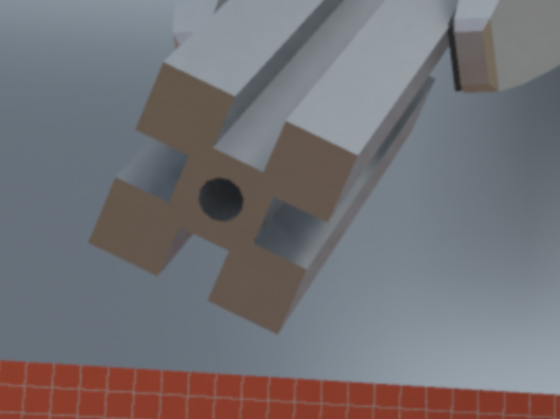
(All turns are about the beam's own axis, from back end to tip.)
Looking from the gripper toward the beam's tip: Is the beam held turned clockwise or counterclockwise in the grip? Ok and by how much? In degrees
Counterclockwise, 29°

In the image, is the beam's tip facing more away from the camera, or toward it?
Toward

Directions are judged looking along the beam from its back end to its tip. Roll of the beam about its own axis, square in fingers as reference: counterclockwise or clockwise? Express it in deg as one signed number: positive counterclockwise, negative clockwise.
29

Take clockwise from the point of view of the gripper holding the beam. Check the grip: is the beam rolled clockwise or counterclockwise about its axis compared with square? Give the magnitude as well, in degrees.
Counterclockwise, 29°

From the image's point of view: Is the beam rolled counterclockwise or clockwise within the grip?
Clockwise
